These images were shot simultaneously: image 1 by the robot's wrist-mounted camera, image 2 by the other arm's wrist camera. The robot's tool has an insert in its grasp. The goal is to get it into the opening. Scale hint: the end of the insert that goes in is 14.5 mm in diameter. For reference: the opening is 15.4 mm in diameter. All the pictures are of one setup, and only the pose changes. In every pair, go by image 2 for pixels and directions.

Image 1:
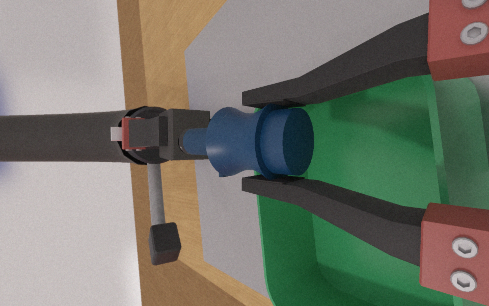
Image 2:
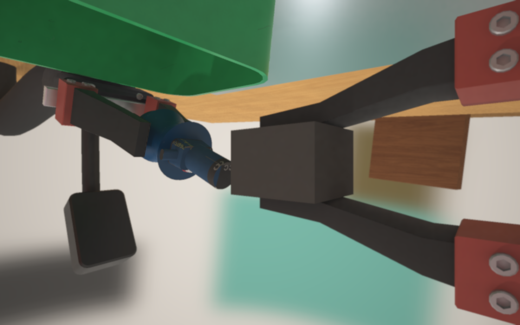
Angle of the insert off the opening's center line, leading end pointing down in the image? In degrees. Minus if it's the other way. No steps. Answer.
21

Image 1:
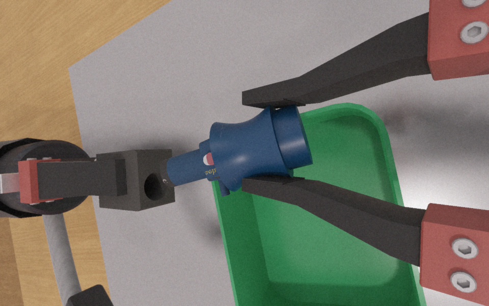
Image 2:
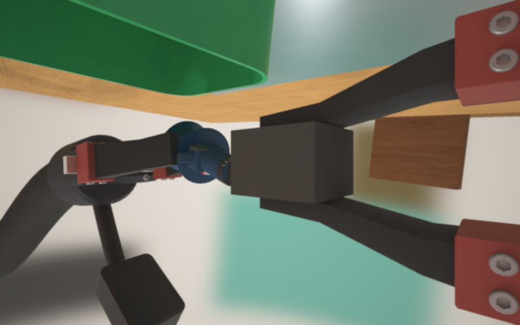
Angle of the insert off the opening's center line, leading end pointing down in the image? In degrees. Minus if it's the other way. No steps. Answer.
15

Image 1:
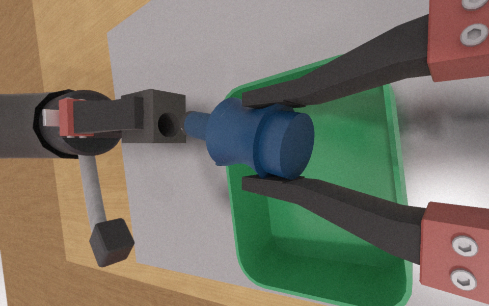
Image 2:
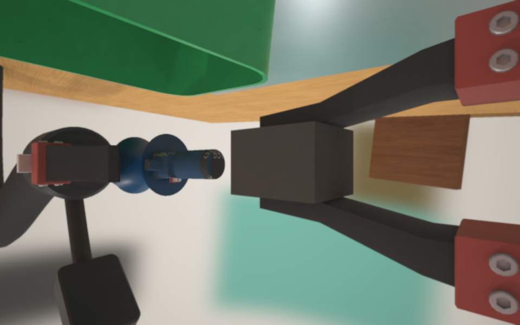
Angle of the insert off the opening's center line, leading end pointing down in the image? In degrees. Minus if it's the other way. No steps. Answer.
-1

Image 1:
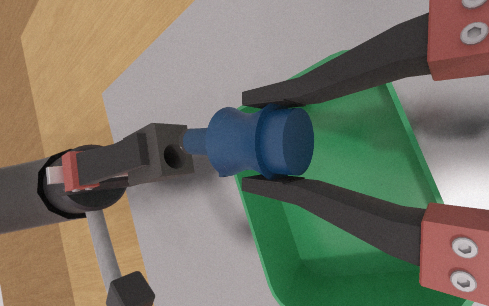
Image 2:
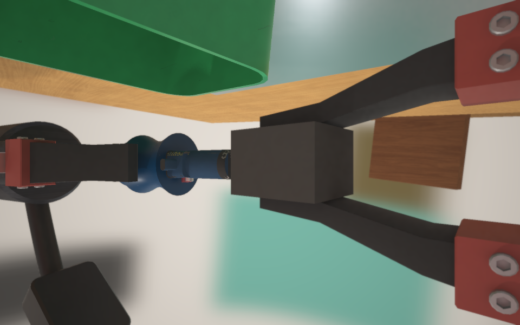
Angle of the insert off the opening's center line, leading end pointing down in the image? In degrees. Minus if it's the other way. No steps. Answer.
0

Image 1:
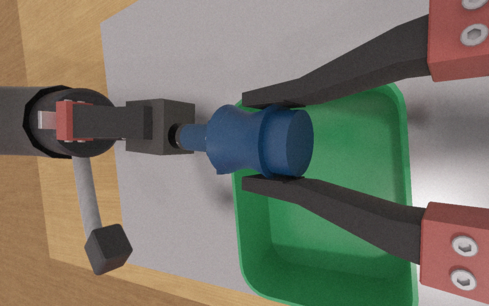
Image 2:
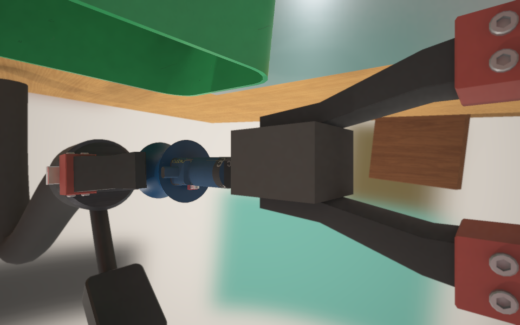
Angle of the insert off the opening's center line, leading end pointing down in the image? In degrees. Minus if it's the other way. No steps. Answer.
0
